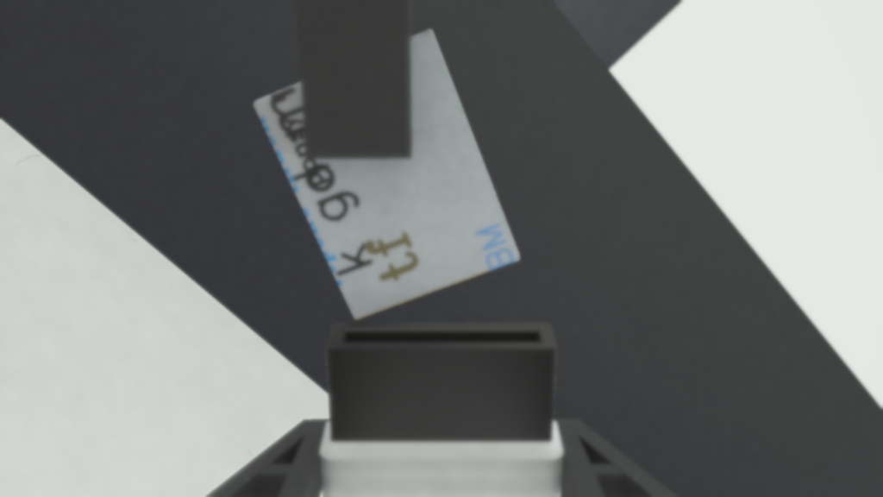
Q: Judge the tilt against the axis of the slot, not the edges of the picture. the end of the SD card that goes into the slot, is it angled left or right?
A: right
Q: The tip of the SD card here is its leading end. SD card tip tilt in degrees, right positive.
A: 21.6
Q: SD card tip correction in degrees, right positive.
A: -21.6
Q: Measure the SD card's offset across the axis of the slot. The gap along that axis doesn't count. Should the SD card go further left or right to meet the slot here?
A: right
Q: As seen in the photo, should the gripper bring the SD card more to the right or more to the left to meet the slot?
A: It should bring it more to the right.
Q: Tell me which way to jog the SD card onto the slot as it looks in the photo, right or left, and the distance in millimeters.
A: Right, 0.6 millimeters
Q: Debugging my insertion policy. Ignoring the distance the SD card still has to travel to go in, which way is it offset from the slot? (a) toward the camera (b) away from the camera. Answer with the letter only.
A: b
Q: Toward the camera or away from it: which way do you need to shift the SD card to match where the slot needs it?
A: Toward
